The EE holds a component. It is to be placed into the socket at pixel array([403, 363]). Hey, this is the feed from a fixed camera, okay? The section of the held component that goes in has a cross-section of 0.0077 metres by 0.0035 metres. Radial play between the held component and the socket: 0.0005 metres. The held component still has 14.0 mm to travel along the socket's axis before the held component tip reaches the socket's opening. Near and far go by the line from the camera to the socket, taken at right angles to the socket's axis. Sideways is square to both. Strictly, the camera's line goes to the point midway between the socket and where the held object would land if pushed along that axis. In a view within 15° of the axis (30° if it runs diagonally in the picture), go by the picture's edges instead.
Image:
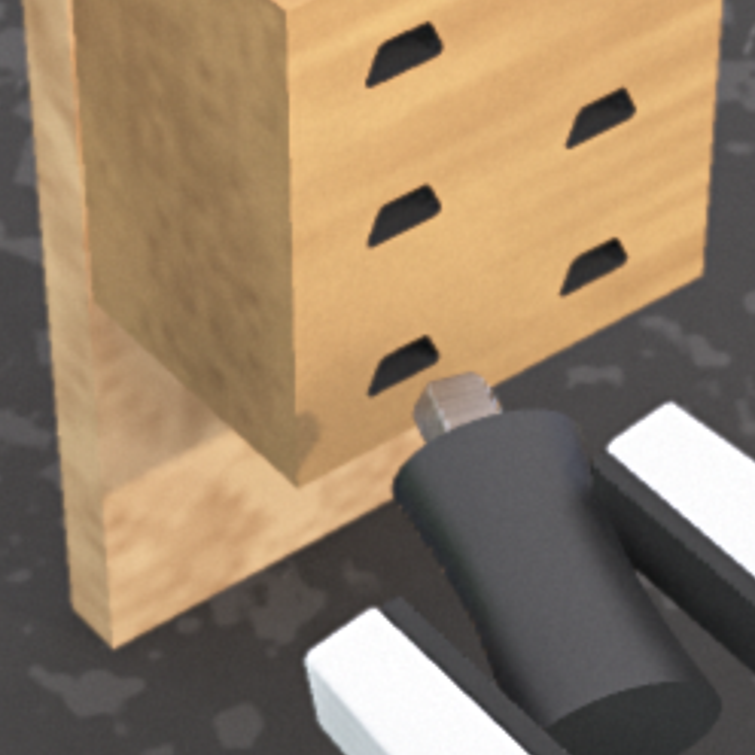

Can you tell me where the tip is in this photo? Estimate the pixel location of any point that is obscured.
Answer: (450, 387)
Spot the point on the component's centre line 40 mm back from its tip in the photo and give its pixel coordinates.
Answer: (621, 735)
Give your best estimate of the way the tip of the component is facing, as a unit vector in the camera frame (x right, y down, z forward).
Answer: [-0.35, -0.70, 0.63]
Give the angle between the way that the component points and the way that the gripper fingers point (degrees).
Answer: 19°
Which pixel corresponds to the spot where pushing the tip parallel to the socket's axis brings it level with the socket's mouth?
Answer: (353, 305)
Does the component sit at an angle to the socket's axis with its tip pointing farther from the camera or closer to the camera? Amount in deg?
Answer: farther, 5°
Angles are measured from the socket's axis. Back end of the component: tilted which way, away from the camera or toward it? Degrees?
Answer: Toward the camera, 5°
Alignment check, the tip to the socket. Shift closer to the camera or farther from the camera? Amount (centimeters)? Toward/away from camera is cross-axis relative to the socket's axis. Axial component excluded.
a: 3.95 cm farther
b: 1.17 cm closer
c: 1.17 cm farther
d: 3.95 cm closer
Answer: c
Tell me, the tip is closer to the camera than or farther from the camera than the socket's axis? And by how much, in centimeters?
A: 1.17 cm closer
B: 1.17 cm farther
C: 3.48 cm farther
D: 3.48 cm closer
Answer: A
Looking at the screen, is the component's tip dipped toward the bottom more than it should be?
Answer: No
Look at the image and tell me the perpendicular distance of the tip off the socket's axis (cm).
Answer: 1.17 cm
